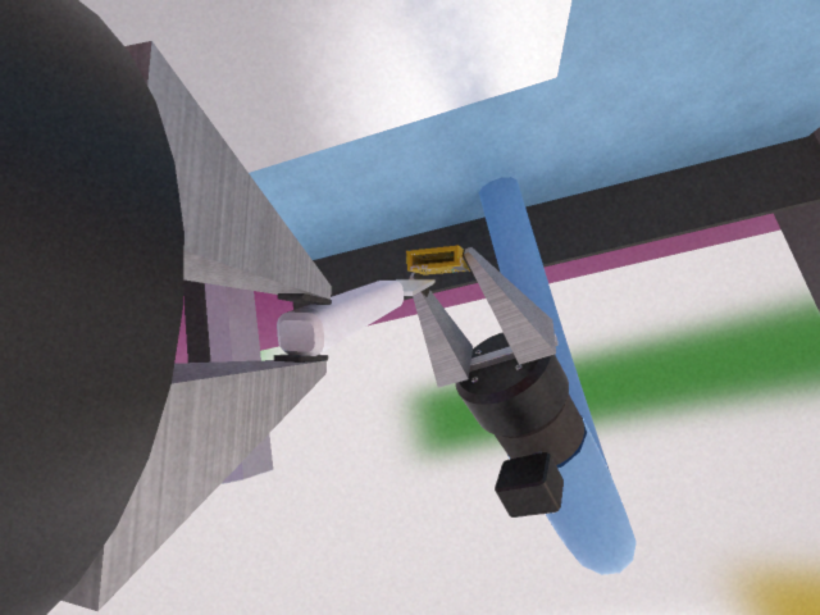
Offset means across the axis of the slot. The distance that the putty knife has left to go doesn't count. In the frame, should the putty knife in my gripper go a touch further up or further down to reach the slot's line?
up
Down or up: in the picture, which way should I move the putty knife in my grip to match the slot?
up
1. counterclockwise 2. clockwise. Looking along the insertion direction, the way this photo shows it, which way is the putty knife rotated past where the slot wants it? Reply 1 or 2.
2
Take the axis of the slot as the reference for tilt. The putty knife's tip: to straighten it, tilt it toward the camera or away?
Toward, by 5°.
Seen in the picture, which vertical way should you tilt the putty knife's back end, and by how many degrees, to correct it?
Up, 9°
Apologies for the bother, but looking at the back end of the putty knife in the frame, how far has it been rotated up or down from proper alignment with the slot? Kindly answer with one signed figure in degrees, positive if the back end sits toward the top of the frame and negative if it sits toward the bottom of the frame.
-9°
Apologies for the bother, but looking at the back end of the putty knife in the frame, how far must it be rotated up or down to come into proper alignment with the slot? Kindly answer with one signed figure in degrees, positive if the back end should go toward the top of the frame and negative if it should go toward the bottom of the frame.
+9°
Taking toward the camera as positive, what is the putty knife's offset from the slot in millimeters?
-3.1 mm
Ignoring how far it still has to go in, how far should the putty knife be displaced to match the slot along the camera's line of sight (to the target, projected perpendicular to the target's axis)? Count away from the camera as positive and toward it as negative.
-3.1 mm
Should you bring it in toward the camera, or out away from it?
In toward the camera
